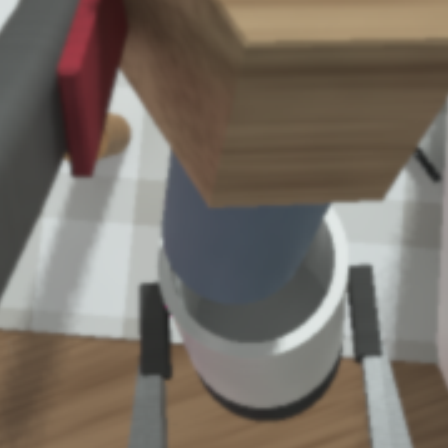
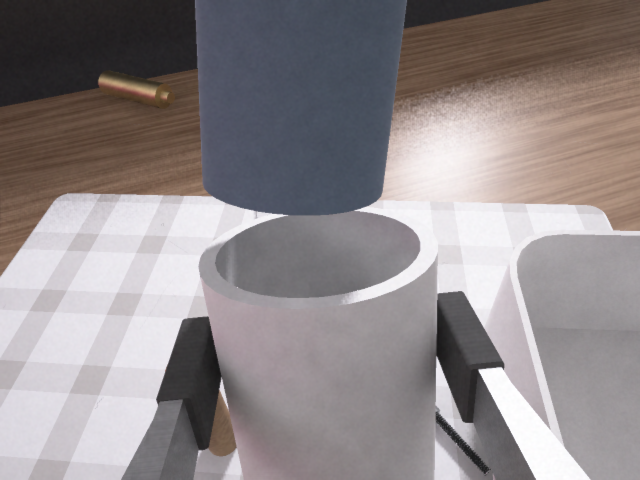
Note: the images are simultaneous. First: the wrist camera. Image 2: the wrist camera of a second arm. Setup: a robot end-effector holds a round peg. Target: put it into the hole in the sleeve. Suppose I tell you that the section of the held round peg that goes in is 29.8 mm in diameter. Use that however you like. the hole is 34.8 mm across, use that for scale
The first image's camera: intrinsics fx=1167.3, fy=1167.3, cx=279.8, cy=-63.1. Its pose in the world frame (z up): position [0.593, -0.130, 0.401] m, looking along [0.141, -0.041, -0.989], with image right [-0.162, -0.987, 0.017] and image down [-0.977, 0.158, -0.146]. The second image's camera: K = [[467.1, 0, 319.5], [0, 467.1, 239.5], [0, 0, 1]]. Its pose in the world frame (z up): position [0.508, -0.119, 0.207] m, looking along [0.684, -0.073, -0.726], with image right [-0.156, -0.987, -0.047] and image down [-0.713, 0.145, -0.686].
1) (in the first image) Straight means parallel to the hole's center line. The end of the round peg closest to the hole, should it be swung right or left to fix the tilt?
It should be swung right.
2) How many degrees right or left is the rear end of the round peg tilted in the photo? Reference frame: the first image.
8° right.
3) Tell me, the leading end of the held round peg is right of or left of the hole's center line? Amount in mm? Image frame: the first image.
Left, 2.5 mm
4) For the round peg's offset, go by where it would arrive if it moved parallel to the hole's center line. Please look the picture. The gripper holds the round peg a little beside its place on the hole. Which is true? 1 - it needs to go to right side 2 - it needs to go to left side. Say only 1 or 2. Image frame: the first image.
1
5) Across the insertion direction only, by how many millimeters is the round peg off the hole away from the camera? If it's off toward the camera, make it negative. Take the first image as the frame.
+3.3 mm
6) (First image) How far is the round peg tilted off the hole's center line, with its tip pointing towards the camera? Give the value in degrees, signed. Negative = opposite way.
-3
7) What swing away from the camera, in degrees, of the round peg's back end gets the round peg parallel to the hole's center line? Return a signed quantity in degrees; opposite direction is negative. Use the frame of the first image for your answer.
3
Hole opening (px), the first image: (252, 258)
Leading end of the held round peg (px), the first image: (234, 229)
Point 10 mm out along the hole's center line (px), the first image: (250, 243)
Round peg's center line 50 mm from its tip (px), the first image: (261, 142)
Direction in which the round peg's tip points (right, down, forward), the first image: [-0.12, 0.50, 0.85]
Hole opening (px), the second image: (317, 245)
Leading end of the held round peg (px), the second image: (293, 182)
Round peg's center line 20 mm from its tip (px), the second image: (299, 55)
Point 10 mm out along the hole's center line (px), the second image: (311, 189)
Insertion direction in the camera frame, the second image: [0.09, 0.91, 0.40]
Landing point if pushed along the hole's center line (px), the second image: (300, 240)
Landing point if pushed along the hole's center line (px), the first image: (238, 245)
